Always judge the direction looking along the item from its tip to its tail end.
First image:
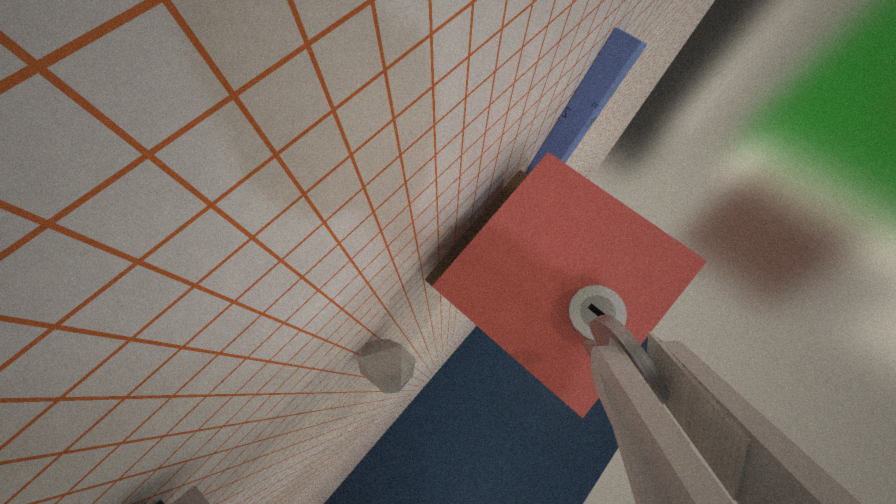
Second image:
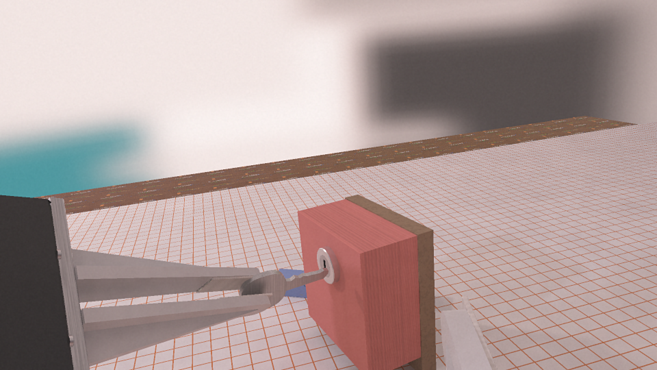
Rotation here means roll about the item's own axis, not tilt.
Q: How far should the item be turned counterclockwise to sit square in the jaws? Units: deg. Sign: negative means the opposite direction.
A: 24
